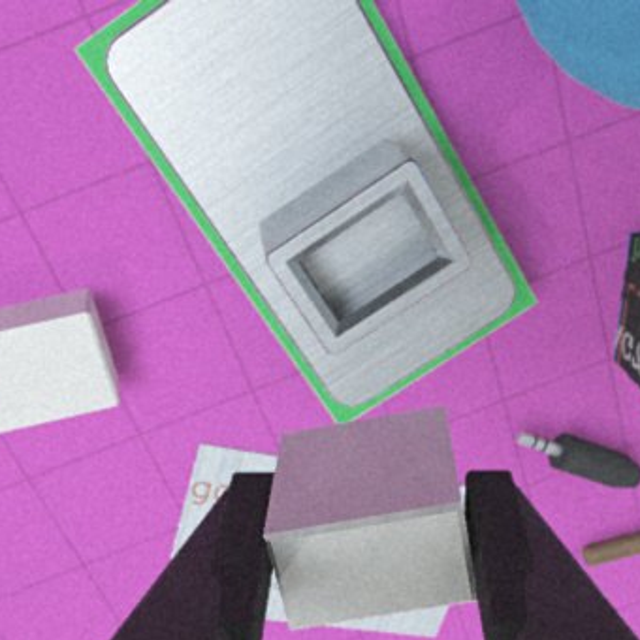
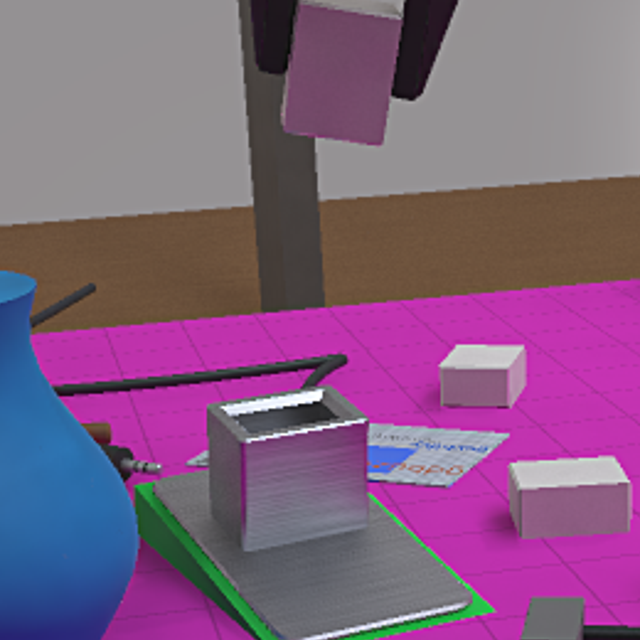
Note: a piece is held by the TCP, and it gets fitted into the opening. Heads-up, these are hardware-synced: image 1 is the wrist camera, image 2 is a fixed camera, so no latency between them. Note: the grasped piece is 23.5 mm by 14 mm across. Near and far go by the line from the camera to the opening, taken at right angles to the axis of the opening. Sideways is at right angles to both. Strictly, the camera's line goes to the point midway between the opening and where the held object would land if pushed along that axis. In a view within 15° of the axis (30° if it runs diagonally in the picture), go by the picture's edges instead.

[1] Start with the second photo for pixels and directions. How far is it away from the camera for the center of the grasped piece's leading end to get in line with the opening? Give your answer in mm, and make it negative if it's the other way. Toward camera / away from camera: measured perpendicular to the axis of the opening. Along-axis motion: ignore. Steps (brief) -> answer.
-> The second photo: leading end at x=331, y=132, opening at x=287, y=411
The first photo: leading end at x=372, y=460, opening at x=370, y=261
Let g be the gap along the axis, d the offset away from the second photo's camera, and s the offset to the right in the second photo
s ≈ 11.2 mm
In the second photo it looks 65.3 mm out along the axis: 0.92 g + 0.39 d - 0.01 s = 65.3
In the first photo it looks 23.9 mm out along the axis: 0.27 g + 0.89 d - 0.37 s = 23.9
Solving: g = 66.3 mm, d = 11.4 mm
Answer: -11.4

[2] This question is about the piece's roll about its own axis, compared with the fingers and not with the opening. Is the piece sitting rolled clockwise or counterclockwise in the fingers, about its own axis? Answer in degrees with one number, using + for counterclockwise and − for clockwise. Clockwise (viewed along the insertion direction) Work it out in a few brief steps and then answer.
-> Across its leading end, its midline runs from x=284, y=125 to x=376, y=139
Square in the fingers, that would run from x=285, y=123 to x=376, y=141
So it's rolled about 10° counterclockwise
Answer: 10

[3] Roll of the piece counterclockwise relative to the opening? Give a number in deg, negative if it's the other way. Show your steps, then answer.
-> Across its leading end, its midline runs from x=284, y=125 to x=376, y=139
Matched to the opening, that would run from x=288, y=130 to x=372, y=134
So it's rolled about 21° clockwise
Answer: -21

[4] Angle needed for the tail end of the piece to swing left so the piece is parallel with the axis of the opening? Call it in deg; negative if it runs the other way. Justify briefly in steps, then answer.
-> Leading end at x=331, y=132
20 mm back along its center line: x=343, y=46
If it were straight, that would be at x=331, y=45
The difference has a component of 12.5 px right
At about 4.33 px/mm, that's 12.5 / 4.33 = 2.9 mm
Its tail end leans asin(2.9 / 20) = 8° that way, so its leading end points left
Answer: 8

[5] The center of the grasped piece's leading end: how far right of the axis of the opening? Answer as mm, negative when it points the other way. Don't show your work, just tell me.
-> 11.2

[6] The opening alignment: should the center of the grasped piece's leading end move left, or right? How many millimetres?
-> 11.2 mm left
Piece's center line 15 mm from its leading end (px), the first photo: x=372, y=510
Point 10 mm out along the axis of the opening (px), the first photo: x=378, y=274
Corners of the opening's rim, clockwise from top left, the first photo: x=298, y=264, x=404, y=194, x=441, y=258, x=338, y=325
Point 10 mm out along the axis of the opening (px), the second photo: x=286, y=373
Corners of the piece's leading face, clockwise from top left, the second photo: x=283, y=119, x=374, y=132, x=379, y=146, x=285, y=132
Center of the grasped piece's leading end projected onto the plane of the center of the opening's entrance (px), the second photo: x=331, y=394
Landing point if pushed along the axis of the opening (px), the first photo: x=324, y=325

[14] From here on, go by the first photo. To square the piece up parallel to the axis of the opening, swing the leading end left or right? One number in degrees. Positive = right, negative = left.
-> -8

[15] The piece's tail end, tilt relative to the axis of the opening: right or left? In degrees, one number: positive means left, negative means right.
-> 8
